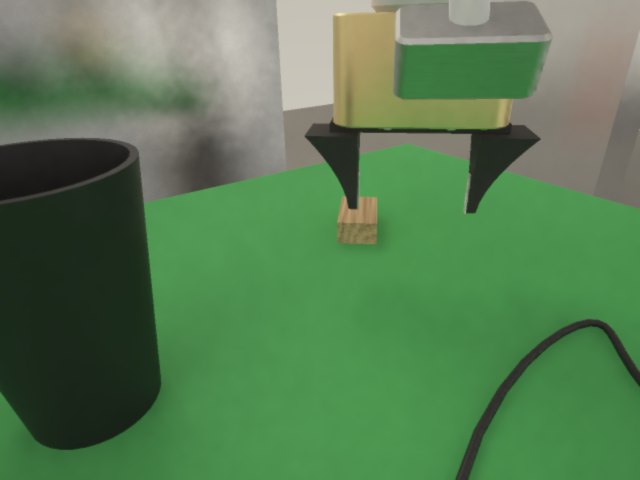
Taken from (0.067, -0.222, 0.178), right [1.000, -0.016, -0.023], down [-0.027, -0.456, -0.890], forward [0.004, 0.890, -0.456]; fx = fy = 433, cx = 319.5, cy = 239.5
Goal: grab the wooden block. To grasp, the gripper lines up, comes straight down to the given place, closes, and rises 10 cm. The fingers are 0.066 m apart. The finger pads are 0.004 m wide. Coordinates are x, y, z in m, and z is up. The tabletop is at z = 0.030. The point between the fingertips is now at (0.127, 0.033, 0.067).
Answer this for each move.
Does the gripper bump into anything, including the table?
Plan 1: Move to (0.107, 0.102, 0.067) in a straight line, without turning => No
